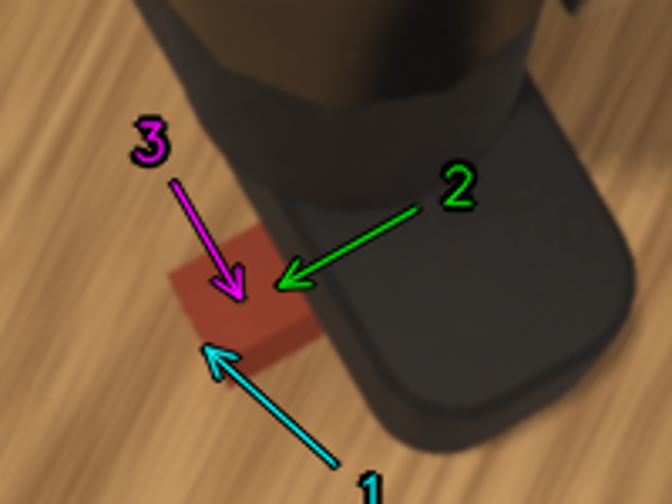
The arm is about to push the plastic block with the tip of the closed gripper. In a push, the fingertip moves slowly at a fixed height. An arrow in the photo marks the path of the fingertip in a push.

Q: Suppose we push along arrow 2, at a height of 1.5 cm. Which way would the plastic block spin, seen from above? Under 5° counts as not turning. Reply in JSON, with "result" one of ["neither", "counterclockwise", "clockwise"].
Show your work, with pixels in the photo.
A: The push goes from [416, 209] to [281, 285].
In the photo, it goes mostly left.
The center of mass is at [247, 307].
The push's line passes through the center of mass.
Pushing left, through the center of mass, slides it with almost no turn.
Answer: {"result": "neither"}
